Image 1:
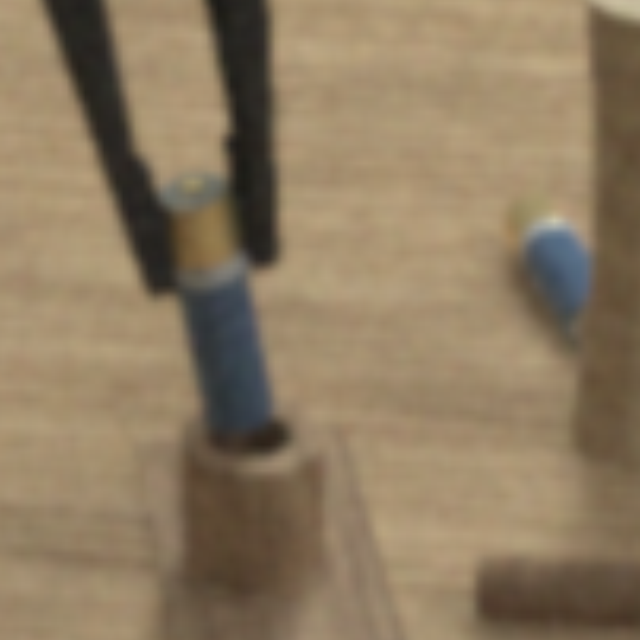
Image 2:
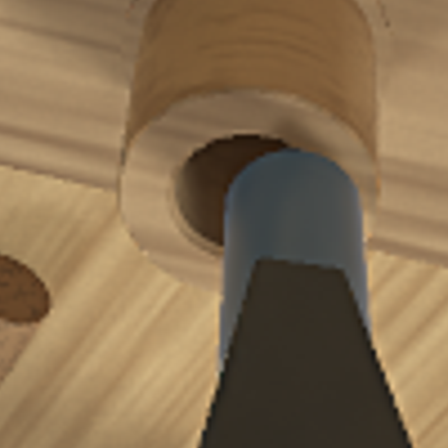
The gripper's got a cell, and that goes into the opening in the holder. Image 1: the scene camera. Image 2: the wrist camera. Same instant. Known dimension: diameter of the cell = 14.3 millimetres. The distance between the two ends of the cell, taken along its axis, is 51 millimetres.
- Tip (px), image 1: (239, 412)
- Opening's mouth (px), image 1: (251, 434)
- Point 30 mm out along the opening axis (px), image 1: (248, 298)
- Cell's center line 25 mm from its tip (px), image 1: (216, 304)
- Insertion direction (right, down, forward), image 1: [0.01, 0.85, 0.53]
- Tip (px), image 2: (293, 208)
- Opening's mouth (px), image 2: (247, 199)
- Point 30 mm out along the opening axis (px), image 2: (235, 392)
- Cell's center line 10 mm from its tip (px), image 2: (294, 256)
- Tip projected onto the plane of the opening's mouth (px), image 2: (293, 195)
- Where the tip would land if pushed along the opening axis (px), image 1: (239, 423)
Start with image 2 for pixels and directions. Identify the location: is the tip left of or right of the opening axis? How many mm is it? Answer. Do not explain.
4.8 mm right
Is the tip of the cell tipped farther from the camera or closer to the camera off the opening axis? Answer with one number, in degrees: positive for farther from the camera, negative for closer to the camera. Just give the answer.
8.8
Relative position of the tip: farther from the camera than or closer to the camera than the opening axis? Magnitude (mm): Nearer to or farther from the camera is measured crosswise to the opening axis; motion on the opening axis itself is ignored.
0.7 mm closer
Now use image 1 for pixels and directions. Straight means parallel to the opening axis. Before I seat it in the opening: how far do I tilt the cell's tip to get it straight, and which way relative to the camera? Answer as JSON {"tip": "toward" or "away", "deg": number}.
{"tip": "toward", "deg": 1.9}
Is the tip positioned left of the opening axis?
Yes
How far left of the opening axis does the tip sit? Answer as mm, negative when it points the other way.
2.3
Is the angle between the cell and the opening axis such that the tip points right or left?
Right
